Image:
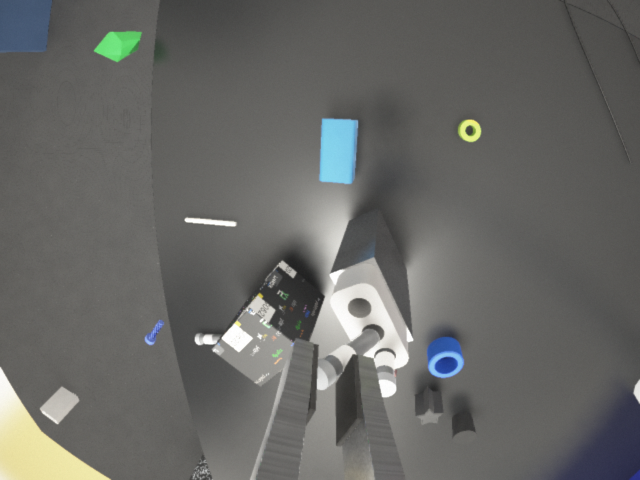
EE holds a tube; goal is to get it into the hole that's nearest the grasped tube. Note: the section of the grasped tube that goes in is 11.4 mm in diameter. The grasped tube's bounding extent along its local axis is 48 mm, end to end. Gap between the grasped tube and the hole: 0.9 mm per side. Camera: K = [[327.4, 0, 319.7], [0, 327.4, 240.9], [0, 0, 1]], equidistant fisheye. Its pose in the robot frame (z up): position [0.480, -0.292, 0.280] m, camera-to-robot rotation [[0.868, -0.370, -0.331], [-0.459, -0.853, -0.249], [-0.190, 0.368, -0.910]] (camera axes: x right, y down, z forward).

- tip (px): (372, 337)
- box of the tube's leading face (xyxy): [364, 328, 379, 345]
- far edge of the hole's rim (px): (372, 342)
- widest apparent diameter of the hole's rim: 23 px
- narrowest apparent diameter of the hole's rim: 18 px
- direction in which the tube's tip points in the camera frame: [0.64, -0.17, 0.75]
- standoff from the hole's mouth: 2.7 mm
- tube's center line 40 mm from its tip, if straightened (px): (366, 388)
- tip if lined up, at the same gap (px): (372, 336)
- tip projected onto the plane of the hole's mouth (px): (372, 334)

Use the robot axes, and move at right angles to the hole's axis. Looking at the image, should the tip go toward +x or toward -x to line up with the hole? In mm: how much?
+x, 0.6 mm

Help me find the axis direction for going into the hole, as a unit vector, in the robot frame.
[0.00, 0.00, -1.00]

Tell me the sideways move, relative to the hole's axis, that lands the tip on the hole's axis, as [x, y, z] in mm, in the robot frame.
[0.6, 0.5, 0.0]

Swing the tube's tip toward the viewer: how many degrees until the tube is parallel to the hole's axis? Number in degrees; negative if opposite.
8

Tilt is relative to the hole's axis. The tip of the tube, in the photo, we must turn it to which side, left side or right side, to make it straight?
left

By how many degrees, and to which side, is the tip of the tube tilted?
29° to the right
